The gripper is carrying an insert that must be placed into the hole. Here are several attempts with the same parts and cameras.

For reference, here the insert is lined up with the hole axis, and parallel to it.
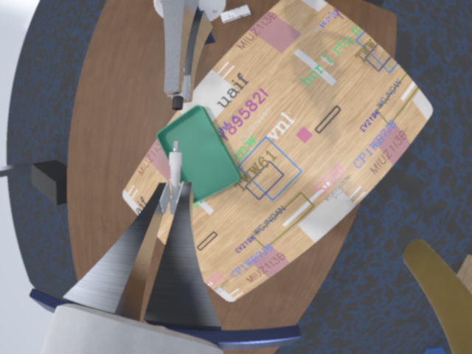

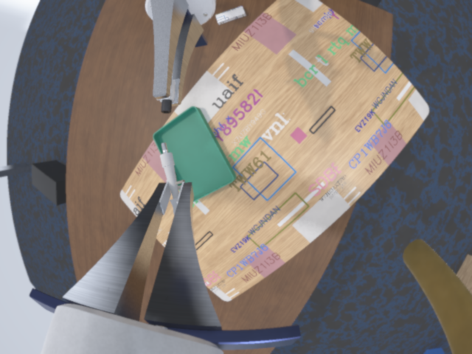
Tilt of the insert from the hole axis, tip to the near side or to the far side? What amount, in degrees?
far side, 5°

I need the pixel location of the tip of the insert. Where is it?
[163, 143]

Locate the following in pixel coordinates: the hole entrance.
[166, 112]

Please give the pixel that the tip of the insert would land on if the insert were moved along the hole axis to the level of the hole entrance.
[165, 110]

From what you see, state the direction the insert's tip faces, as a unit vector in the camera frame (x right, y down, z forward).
[-0.26, -0.96, 0.05]

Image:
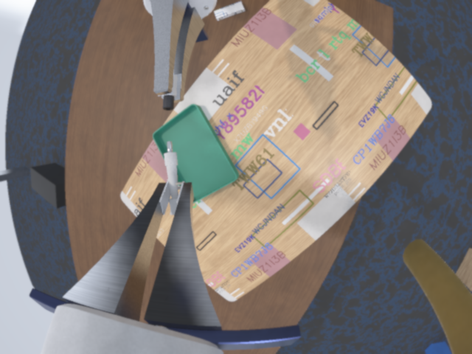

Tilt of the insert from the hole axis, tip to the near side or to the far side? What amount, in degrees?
0°

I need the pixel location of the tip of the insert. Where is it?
[169, 141]

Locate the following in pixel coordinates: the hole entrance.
[168, 108]

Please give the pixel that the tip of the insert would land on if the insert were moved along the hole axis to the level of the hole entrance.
[170, 110]

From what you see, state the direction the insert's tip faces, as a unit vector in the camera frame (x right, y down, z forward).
[-0.11, -0.99, 0.00]
